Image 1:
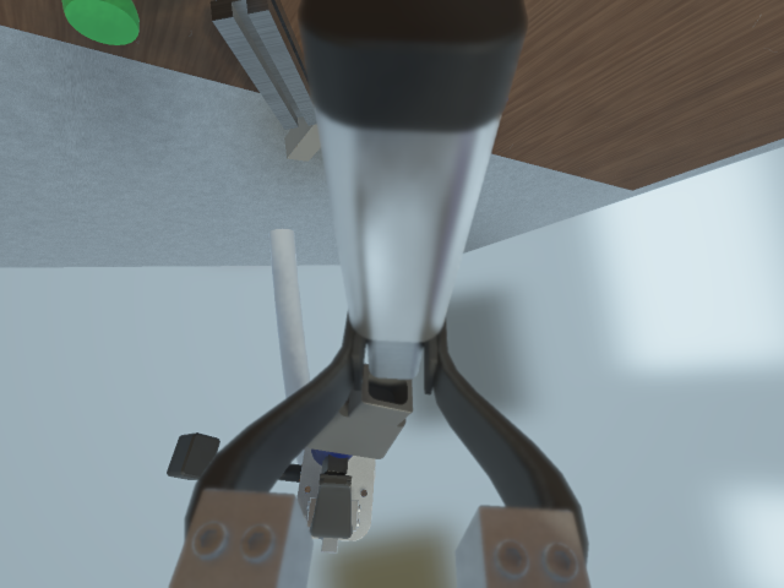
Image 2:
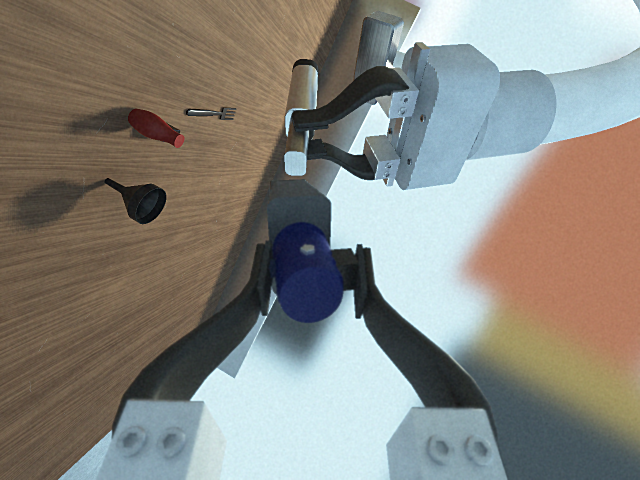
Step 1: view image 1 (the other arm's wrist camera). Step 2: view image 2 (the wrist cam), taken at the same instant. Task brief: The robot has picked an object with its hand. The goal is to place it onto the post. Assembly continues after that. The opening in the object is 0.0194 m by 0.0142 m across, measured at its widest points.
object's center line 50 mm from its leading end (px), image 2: (299, 245)
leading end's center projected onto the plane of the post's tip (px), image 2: (293, 161)
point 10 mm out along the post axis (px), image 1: (393, 370)
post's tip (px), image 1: (394, 361)
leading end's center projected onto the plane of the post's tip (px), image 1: (388, 358)
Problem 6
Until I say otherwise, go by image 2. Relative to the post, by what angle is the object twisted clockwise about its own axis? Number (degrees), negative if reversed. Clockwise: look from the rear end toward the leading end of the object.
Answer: 0
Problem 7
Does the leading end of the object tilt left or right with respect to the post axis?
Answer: left
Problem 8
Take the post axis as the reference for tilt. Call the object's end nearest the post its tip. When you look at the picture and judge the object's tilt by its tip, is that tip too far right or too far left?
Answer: The tip is too far left.
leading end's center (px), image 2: (288, 201)
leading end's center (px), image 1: (388, 387)
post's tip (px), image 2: (295, 164)
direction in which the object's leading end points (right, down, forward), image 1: [0.41, -0.59, -0.69]
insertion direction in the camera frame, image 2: [0.03, -0.78, 0.63]
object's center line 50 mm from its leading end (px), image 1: (349, 428)
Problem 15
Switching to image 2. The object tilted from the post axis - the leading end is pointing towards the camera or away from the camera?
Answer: away
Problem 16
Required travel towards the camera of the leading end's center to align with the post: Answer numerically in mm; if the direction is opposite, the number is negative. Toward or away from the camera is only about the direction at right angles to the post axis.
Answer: -1.9
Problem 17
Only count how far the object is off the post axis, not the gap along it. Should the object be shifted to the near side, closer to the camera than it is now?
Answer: No
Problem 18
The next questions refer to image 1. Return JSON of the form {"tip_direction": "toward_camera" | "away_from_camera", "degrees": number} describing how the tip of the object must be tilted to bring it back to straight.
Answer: {"tip_direction": "toward_camera", "degrees": 11}
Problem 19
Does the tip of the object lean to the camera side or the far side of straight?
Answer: It leans to the far side, by 11°.
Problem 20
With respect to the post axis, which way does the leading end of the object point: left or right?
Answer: right
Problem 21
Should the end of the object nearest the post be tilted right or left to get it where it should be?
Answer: left
